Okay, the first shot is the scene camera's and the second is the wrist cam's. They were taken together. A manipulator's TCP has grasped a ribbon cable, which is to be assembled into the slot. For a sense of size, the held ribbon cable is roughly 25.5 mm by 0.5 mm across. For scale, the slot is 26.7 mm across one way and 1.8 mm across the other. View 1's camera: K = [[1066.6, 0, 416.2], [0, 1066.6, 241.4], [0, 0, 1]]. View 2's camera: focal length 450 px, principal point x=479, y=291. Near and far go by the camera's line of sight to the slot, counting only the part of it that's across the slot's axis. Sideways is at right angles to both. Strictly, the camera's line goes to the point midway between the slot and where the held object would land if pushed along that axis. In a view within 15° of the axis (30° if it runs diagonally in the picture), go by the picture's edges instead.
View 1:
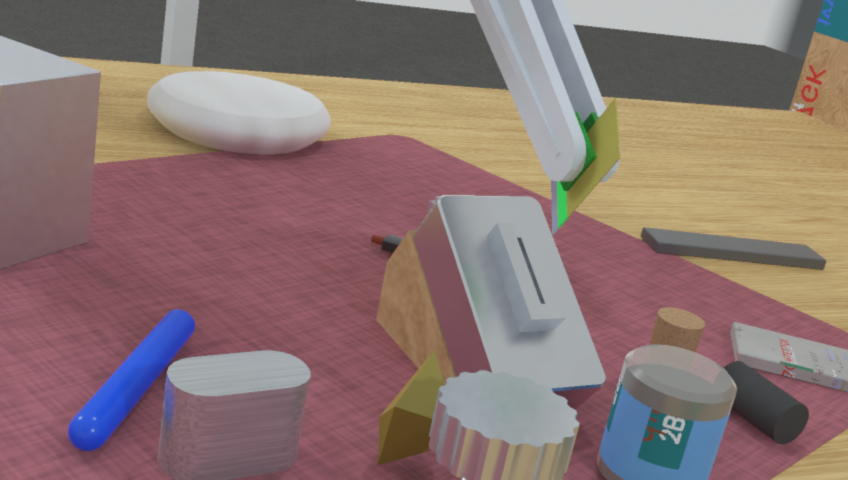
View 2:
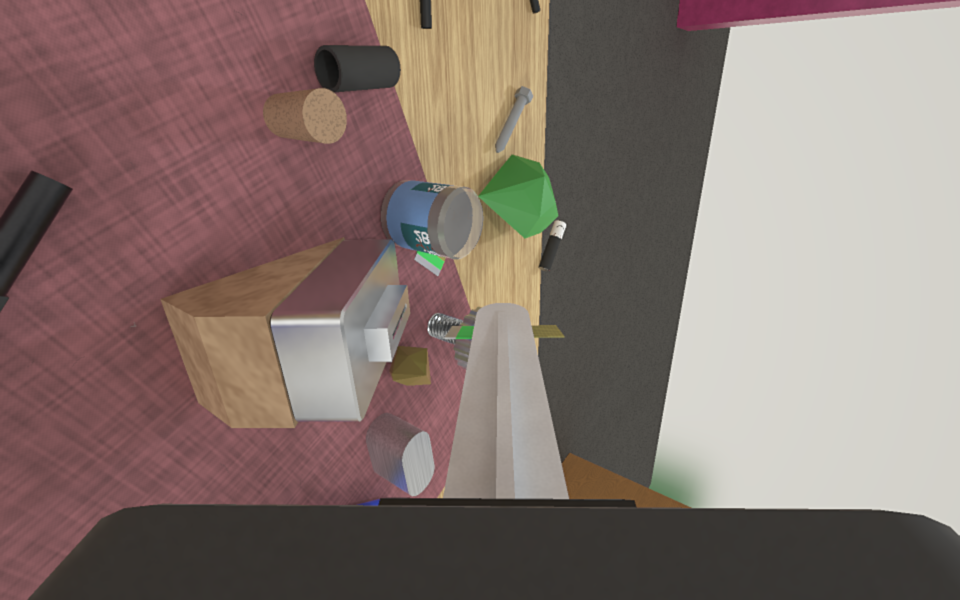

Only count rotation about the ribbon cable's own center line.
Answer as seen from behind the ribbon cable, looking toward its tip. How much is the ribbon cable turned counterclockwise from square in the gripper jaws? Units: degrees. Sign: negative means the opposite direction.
-20

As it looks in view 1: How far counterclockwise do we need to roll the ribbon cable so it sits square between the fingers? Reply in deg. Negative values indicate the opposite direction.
+20

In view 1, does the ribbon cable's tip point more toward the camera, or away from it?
away
